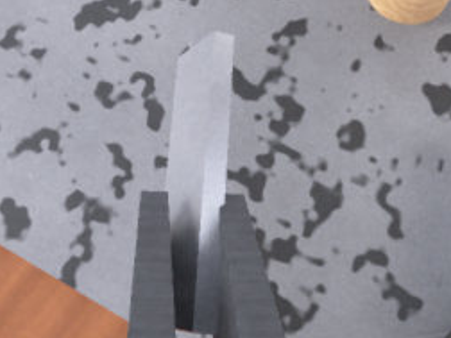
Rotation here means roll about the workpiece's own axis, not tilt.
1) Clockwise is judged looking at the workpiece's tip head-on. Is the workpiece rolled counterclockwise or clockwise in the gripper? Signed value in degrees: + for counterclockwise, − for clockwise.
19
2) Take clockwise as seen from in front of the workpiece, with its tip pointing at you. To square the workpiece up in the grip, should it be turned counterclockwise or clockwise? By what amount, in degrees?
19° clockwise
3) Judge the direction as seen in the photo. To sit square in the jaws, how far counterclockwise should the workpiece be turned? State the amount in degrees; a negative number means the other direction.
19
